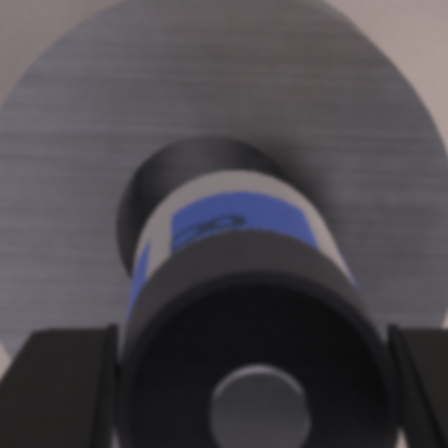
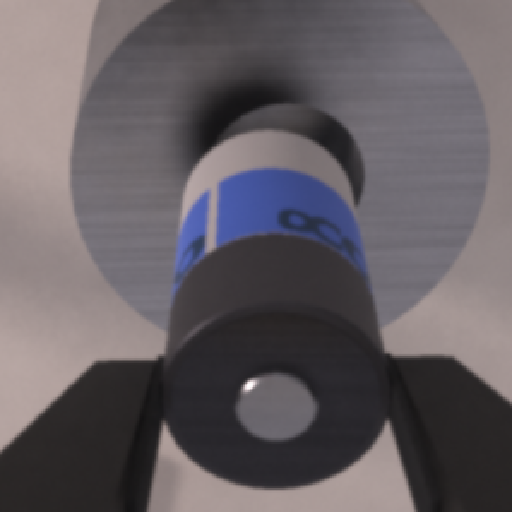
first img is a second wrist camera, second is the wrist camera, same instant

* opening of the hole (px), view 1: (210, 230)
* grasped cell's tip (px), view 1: (235, 270)
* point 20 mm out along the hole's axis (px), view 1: (201, 266)
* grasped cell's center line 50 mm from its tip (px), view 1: (258, 413)
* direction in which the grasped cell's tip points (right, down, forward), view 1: [0.00, -0.01, 1.00]
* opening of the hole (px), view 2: (284, 181)
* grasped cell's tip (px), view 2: (268, 210)
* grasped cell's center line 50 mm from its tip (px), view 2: (276, 402)
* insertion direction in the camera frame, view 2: [-0.09, -0.52, 0.85]
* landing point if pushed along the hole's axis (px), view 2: (259, 172)
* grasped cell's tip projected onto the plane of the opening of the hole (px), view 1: (238, 244)

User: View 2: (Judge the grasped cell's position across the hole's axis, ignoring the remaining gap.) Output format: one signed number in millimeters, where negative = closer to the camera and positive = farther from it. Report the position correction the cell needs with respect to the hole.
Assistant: 3

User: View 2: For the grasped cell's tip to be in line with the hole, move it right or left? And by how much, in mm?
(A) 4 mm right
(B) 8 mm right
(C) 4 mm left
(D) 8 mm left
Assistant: A

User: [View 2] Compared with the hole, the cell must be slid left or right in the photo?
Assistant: Right

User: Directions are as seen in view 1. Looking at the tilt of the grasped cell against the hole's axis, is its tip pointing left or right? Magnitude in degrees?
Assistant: left, 4 degrees

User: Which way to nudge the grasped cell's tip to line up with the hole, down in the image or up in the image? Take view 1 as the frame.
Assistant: up
